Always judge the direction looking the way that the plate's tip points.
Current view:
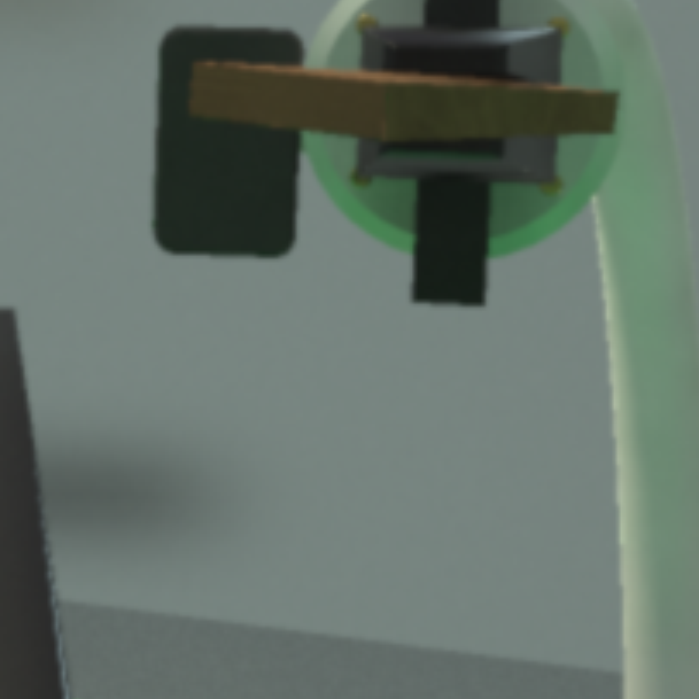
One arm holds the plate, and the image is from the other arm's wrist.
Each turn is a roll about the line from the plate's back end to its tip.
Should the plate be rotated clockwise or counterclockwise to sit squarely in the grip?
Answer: clockwise
